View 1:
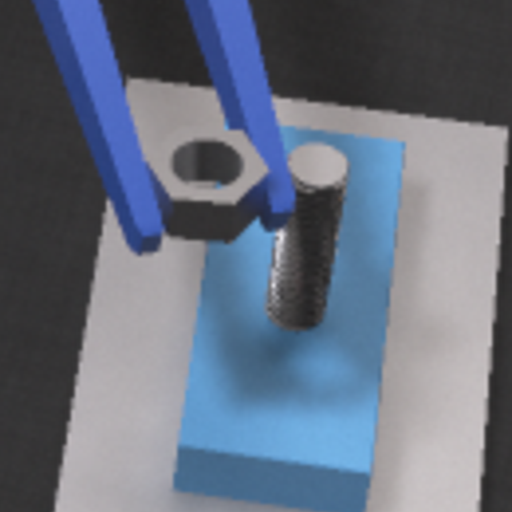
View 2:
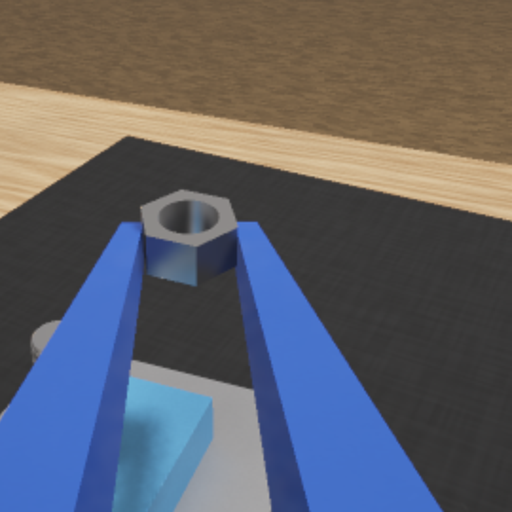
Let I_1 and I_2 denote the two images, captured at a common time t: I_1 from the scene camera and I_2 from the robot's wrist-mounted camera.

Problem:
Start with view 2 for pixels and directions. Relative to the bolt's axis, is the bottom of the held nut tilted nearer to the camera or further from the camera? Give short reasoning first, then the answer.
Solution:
If it were straight, the held nut would be seen about 58° from end-on
It's seen about 54° from end-on
Its top leans 58 - 54 = 4° nearer to the camera, so its bottom points further from the camera
=> further
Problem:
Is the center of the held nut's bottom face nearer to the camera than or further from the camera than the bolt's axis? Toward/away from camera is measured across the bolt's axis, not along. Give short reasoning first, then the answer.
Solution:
View 2: bottom at (188, 256), bolt at (58, 335)
View 1: bottom at (204, 205), bolt at (317, 164)
Let g be the gap along the axis, d the offset away from view 2's camera, and s the offset to the right in view 2
s ≈ 23.6 mm
In view 2 it looks 10.5 mm out along the axis: 0.81 g + 0.59 d - 0.06 s = 10.5
In view 1 it looks -8.6 mm out along the axis: 0.7 g - 0.62 d - 0.36 s = -8.6
Solving: g = 8.0 mm, d = 9.2 mm
=> further
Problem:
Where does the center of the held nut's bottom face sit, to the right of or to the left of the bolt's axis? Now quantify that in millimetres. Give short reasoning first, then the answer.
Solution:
Bottom at (188, 256), bolt at (58, 335)
Gap along the axis ≈ 8.0 mm
Pushed straight on, it lands at (190, 293)
Its miss has a component of 133.7 px to the right
Scale that way ≈ 5.66 px/mm
Offset = 133.7 / 5.66 = 23.6 mm
=> right, 23.6 mm
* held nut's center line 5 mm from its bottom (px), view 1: (206, 181)
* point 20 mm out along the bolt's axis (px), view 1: (332, 73)
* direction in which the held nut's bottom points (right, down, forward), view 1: [0.03, 0.72, 0.69]
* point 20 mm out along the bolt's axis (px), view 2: (48, 235)
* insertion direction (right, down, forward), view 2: [0.02, 0.92, 0.40]
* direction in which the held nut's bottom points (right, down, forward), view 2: [0.00, 0.89, 0.46]
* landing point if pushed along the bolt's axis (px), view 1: (199, 241)
